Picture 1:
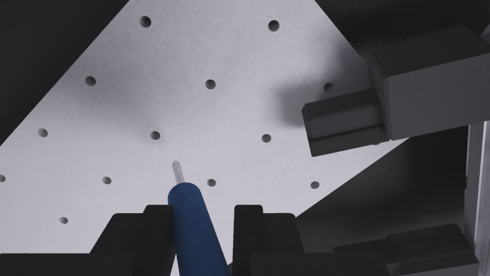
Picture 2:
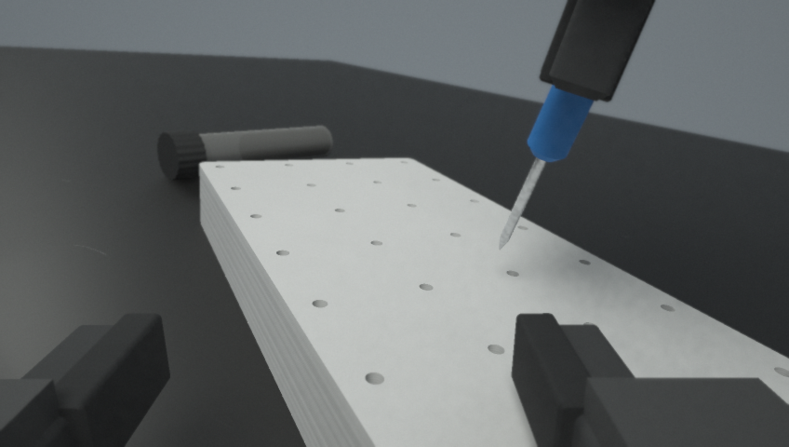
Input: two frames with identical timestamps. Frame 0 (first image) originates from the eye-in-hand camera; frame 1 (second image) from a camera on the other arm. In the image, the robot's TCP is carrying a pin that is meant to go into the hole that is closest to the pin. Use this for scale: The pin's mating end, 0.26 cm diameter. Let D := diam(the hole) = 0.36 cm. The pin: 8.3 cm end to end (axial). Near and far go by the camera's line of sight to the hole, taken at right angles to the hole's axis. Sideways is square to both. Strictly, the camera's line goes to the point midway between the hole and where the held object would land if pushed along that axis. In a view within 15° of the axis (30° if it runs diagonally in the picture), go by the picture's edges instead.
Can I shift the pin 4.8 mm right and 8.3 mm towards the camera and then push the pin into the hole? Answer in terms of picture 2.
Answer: Not yet. That move goes the wrong way. Swing the pin's back end 12 degrees left and 14 degrees away from the camera, pivoting on its tip. Move the pin 4.8 mm right and 8.3 mm away from the camera. Then push it straight in.
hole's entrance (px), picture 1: (155, 135)
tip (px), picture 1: (175, 160)
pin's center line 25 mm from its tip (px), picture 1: (182, 189)
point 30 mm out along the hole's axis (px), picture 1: (135, 182)
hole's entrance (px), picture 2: (512, 273)
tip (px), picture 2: (499, 249)
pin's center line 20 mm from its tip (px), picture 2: (528, 188)
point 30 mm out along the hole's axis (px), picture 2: (534, 170)
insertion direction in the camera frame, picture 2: [-0.11, 0.93, 0.35]
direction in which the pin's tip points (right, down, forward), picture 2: [-0.23, 0.77, 0.60]
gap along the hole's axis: 9.5 mm
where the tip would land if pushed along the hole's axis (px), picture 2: (492, 281)
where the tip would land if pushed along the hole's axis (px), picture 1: (178, 147)
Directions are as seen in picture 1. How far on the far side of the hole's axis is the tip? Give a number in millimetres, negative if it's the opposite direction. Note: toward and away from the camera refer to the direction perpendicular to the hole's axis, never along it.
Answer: 1.5
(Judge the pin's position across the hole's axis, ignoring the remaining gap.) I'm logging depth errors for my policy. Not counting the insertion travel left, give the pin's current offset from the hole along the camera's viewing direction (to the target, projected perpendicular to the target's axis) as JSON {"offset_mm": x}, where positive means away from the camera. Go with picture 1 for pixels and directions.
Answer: {"offset_mm": 1.5}
